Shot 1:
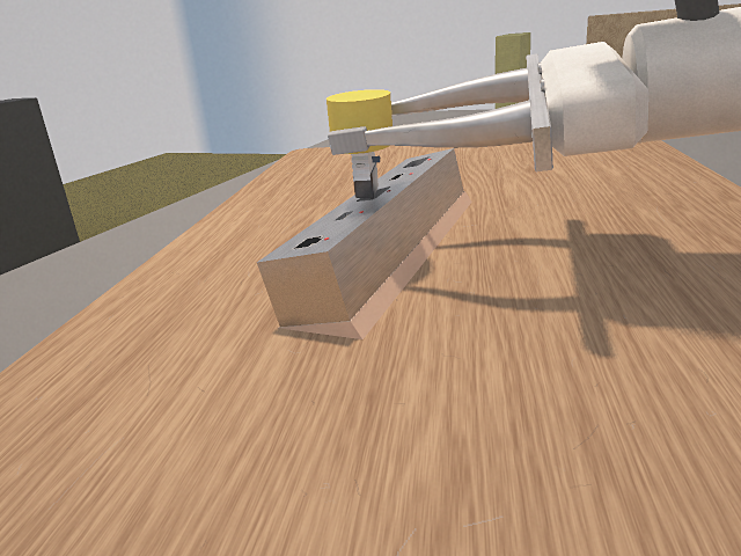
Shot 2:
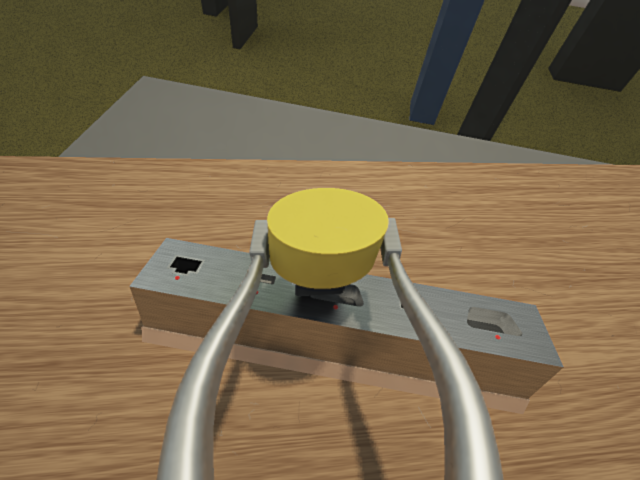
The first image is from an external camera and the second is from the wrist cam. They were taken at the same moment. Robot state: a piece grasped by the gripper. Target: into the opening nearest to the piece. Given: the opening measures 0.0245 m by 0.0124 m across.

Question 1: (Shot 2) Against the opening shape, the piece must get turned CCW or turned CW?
CW

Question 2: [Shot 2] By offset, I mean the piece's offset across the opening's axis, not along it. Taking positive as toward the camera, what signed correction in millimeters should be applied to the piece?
-1.6 mm

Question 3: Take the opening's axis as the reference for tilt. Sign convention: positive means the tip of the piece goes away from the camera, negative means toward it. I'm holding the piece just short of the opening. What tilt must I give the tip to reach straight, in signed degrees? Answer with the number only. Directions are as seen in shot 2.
-12

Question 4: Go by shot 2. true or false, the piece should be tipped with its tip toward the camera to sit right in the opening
true

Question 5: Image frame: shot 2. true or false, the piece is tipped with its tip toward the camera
false

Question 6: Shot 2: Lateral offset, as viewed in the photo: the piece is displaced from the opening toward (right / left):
Left

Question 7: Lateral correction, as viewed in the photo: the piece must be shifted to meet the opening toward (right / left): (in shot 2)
Right
